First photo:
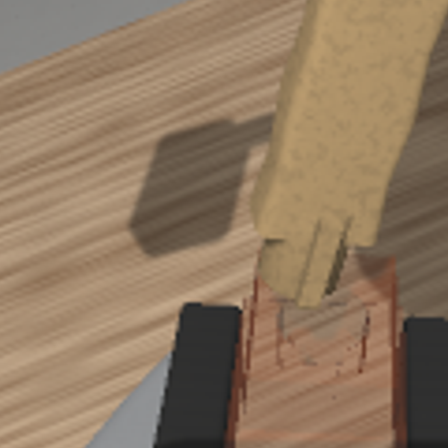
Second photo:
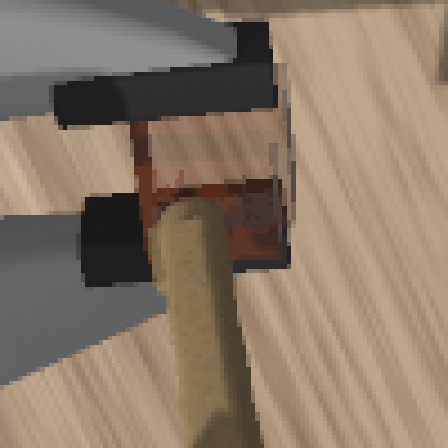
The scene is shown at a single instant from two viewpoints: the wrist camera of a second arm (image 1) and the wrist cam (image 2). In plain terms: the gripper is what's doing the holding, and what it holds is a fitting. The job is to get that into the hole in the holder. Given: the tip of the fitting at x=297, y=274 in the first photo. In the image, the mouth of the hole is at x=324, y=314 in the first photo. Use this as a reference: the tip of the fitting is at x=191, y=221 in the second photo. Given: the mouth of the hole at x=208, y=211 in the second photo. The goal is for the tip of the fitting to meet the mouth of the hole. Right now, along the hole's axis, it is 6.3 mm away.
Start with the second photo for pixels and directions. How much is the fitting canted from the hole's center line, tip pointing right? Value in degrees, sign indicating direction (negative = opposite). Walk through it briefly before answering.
Tip at x=191, y=221
30 mm back along its center line: x=222, y=423
If it were straight, that would be at x=167, y=386
The difference has a component of 59.9 px right
At about 10.36 px/mm, that's 59.9 / 10.36 = 5.8 mm
Its back end leans asin(5.8 / 30) = 11° that way, so its tip points left
Answer: -11
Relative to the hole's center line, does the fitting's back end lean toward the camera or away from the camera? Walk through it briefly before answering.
Tip at x=191, y=221
30 mm back along its center line: x=222, y=423
If it were straight, that would be at x=167, y=386
The difference has a component of 36.4 px away from the camera
At about 8.13 px/mm, that's 36.4 / 8.13 = 4.5 mm
Its back end leans asin(4.5 / 30) = 9° that way, so its tip points toward the camera
Answer: away
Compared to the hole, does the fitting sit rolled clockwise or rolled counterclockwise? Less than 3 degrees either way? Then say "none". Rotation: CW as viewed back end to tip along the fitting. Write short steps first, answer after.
Across its tip, its midline runs from x=155, y=232 to x=226, y=209
Matched to the hole, that would run from x=153, y=226 to x=228, y=215
So it's rolled about 13° counterclockwise
Answer: counterclockwise
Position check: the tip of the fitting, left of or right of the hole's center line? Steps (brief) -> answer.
Tip at x=191, y=221, hole at x=208, y=211
Gap along the axis ≈ 6.3 mm
Pushed straight in, it lands at x=195, y=192
Its miss has a component of 15.6 px left
Scale that way ≈ 8.49 px/mm
Offset = 15.6 / 8.49 = 1.8 mm
Answer: left
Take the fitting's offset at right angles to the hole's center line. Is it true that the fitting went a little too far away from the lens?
No
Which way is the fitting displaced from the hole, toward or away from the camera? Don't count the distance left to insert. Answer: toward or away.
toward
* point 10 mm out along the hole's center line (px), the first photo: x=329, y=236
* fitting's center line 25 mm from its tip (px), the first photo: x=368, y=30
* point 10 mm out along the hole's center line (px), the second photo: x=202, y=258
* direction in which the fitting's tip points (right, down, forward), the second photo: [-0.14, -0.64, 0.76]
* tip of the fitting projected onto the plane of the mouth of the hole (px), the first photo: x=294, y=322
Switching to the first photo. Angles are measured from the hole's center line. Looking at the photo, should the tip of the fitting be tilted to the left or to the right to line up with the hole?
To the right.
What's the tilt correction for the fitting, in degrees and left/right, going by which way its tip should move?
11° right
